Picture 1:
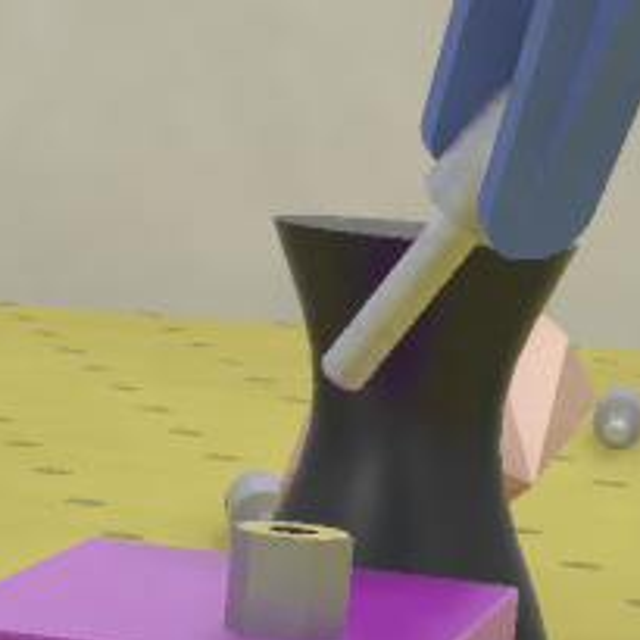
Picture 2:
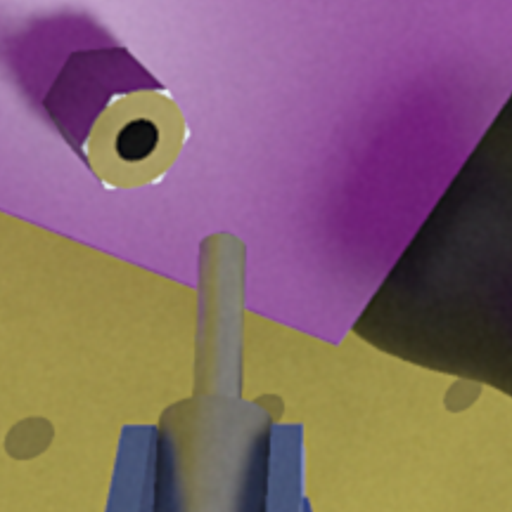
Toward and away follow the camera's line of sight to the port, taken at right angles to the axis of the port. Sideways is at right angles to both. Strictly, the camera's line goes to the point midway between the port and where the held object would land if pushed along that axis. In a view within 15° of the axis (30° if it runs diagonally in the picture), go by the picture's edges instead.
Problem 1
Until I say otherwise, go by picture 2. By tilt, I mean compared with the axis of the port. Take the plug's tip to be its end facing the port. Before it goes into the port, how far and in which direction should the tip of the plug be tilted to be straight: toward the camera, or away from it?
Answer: 2° away from the camera

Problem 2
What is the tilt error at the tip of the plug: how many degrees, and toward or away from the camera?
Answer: 2° toward the camera

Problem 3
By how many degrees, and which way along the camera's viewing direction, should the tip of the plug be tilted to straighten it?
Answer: 2° away from the camera

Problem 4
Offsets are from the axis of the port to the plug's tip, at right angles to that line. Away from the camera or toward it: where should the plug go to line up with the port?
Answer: Toward it

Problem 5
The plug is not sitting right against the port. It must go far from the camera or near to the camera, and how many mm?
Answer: Near to the camera, by 4.1 mm.

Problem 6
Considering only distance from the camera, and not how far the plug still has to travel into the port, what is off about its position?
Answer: It is too far from the camera

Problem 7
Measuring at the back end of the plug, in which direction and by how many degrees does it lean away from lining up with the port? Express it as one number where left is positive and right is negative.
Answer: +35°

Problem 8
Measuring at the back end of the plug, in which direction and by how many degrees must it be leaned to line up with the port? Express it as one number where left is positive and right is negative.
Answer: -35°
